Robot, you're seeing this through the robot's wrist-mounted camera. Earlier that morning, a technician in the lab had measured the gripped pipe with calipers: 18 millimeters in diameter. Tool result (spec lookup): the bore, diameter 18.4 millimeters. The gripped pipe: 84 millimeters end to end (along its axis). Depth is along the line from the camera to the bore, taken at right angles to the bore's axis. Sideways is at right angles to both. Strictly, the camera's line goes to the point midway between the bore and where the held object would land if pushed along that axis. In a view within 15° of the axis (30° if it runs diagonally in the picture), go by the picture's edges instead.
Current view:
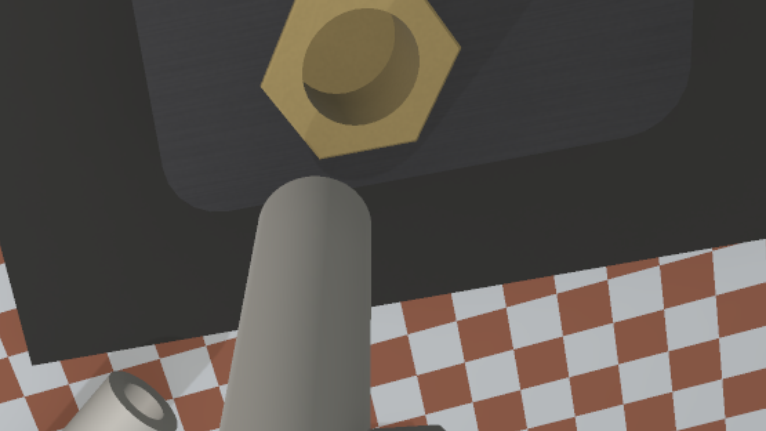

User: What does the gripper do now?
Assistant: Tilt the gripped pipe's back end 11 degrees right, pivoting on its leading end. Move the gripped pipe 17.5 mm right and 16.5 mm to the near side. Then guide it straight in.
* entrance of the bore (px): (360, 68)
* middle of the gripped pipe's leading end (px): (314, 228)
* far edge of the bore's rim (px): (384, 117)
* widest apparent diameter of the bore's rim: 123 px
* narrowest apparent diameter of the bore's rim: 110 px
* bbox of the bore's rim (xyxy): [302, 8, 419, 125]
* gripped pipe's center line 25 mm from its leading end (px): (306, 304)
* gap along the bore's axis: 9.6 mm
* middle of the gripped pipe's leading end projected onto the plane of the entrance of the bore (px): (306, 207)
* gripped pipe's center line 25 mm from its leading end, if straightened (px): (338, 293)
